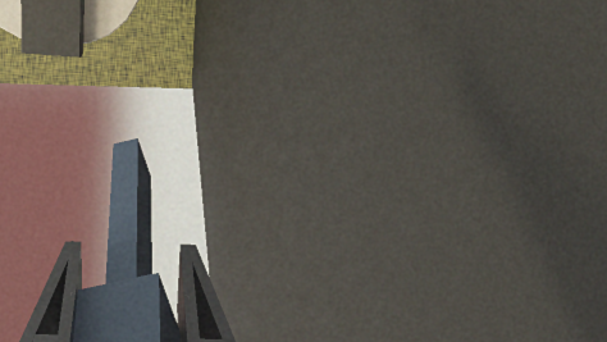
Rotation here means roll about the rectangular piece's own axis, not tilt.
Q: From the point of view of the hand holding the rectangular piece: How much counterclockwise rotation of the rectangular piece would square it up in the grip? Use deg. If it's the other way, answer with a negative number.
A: -17
